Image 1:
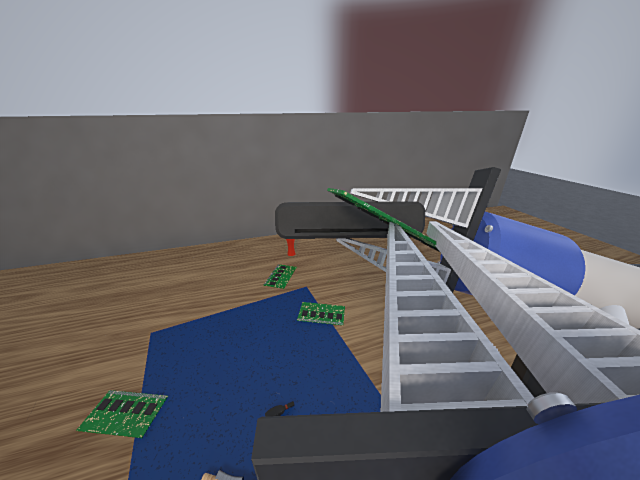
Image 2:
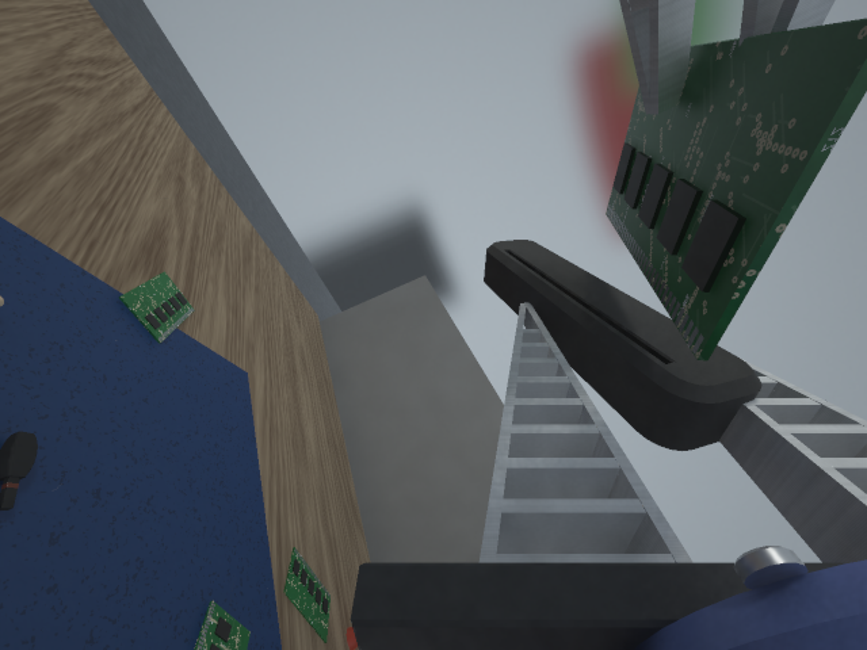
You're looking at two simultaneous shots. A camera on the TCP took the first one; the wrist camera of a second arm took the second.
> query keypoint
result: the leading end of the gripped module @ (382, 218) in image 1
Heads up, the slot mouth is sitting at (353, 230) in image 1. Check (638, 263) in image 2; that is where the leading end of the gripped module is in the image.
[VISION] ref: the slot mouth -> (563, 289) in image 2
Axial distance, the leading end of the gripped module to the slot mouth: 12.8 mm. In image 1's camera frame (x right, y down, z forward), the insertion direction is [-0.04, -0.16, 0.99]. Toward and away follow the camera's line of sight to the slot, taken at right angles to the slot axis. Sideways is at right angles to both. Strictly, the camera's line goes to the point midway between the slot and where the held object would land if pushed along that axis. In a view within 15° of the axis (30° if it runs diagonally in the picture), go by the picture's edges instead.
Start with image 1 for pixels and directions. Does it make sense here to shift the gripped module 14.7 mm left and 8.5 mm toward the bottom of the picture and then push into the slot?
No. Tilt the gripped module's back end 4° left and 4° toward the top of the picture, pivoting on its leading end. Roll it 28° counterclockwise, as seen from its back end. Then make that move, and push it straight in.
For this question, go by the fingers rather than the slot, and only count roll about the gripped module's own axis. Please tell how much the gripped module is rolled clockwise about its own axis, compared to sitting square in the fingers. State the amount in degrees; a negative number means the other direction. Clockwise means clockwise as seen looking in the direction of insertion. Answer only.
28
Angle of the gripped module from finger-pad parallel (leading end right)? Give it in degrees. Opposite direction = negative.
-4
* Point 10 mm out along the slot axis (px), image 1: (356, 232)
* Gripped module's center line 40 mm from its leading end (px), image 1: (414, 231)
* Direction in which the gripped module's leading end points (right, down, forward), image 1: [-0.11, -0.22, 0.97]
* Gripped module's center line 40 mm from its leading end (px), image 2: (709, 61)
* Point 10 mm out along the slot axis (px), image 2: (571, 257)
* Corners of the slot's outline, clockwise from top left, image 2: (505, 250), (510, 250), (668, 357), (661, 359)
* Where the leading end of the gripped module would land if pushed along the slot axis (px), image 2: (623, 308)
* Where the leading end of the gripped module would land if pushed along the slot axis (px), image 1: (376, 217)
